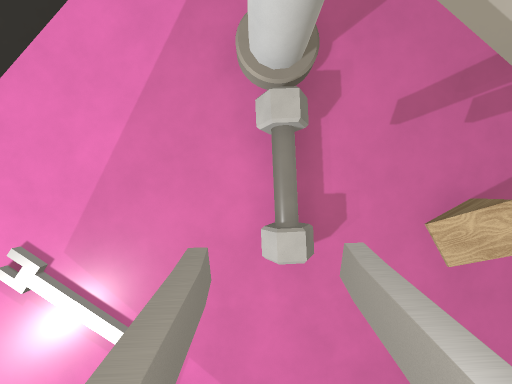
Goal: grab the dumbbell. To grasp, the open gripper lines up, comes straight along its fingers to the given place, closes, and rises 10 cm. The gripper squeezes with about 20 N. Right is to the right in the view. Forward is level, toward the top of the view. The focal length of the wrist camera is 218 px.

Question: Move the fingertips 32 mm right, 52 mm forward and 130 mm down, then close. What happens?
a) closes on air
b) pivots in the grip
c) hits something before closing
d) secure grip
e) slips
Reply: d
